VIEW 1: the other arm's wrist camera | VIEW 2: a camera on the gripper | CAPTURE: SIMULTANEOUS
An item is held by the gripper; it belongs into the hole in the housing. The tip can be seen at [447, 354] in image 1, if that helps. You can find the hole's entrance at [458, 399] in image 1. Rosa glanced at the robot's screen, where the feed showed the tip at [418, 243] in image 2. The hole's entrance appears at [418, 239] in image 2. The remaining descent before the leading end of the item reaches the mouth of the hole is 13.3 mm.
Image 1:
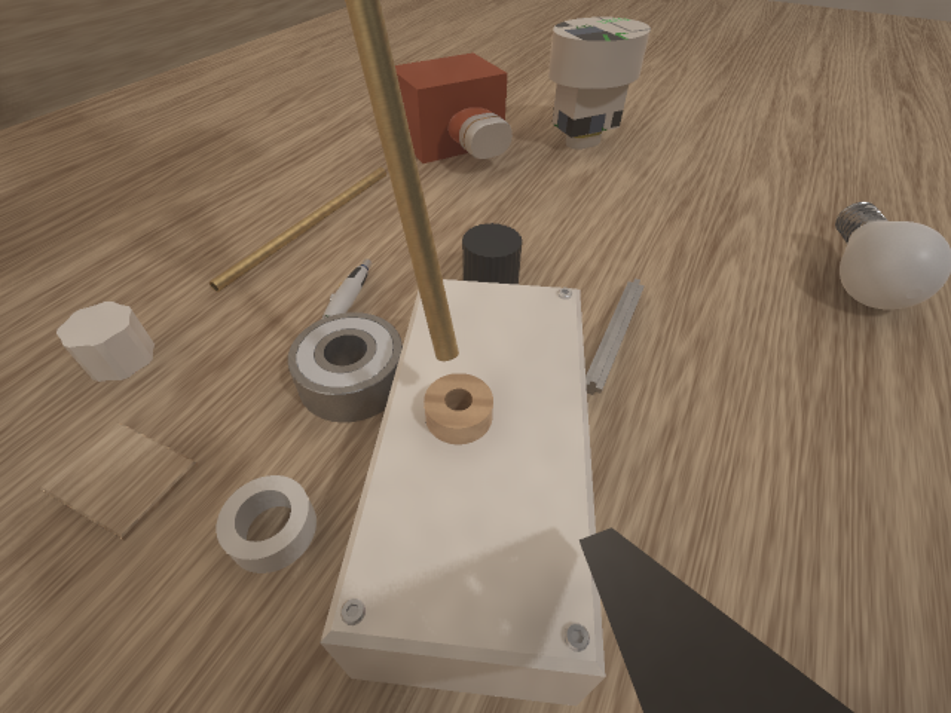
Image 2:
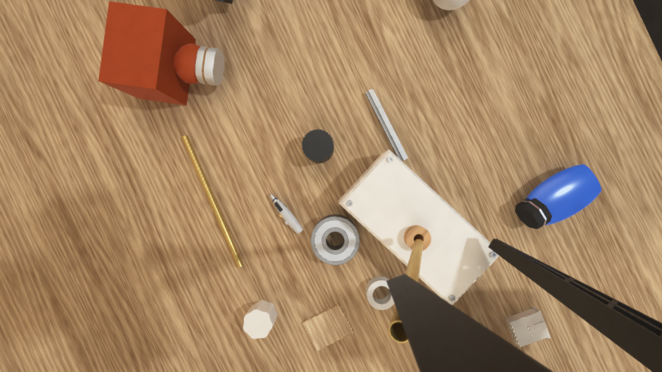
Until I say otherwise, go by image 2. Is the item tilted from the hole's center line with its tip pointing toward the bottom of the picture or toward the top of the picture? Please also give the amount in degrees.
1 deg down
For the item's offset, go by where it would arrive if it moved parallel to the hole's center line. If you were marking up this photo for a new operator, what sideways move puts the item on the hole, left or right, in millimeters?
Right, 4 mm
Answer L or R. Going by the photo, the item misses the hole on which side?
L
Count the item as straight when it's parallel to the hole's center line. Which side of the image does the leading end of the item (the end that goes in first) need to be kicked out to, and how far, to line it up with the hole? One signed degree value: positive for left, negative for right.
19°
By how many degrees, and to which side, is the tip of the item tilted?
19° to the right
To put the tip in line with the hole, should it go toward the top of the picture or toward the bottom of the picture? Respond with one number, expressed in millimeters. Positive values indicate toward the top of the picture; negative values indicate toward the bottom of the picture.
0
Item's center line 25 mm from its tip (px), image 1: [423, 255]
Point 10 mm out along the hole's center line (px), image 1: [458, 373]
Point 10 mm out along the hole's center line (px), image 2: [423, 241]
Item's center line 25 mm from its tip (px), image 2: [417, 251]
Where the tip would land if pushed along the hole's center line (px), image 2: [413, 239]
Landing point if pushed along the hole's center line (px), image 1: [449, 390]
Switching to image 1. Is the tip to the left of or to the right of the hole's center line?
Left
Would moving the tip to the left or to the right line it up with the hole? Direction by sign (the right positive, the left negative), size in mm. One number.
2
